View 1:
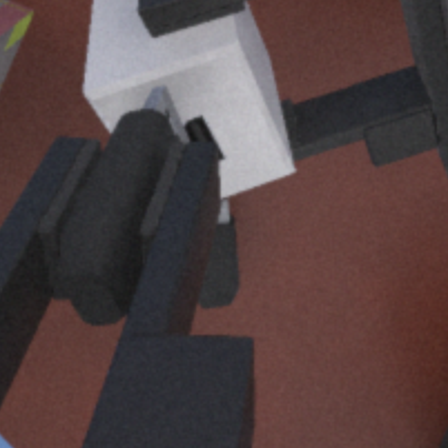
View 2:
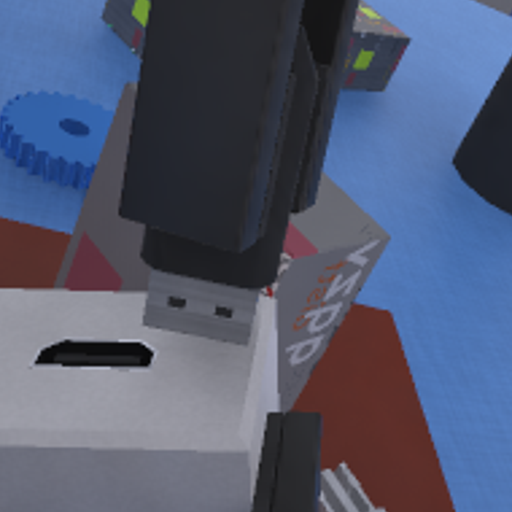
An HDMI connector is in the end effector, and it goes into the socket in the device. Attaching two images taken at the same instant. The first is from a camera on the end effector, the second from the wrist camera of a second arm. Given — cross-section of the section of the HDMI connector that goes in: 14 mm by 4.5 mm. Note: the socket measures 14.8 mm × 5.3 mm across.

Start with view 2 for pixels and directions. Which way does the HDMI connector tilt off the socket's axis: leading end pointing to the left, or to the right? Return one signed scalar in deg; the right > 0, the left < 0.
-14
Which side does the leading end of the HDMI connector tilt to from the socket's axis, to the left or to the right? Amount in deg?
14 degrees left
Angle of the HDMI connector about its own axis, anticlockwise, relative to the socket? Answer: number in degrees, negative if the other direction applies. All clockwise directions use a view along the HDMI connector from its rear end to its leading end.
-1
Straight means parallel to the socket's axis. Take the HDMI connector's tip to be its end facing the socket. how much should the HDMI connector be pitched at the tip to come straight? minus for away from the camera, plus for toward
-9°
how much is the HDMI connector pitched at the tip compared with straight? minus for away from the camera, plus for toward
+9°
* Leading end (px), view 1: x=167, y=114
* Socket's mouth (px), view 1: x=202, y=141
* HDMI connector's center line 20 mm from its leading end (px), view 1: x=137, y=187
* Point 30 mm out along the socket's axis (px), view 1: x=213, y=266
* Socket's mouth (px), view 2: x=97, y=353
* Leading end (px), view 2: x=198, y=329
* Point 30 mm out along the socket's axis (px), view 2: x=64, y=145
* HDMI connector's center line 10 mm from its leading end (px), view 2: x=211, y=260
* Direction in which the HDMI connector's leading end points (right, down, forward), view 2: [-0.23, 0.94, 0.27]
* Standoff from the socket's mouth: 2 mm
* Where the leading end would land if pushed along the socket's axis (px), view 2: x=199, y=344
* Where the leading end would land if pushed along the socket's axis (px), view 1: x=167, y=106
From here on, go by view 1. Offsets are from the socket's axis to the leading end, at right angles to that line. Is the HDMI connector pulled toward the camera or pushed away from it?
pulled
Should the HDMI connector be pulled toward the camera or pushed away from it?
pushed
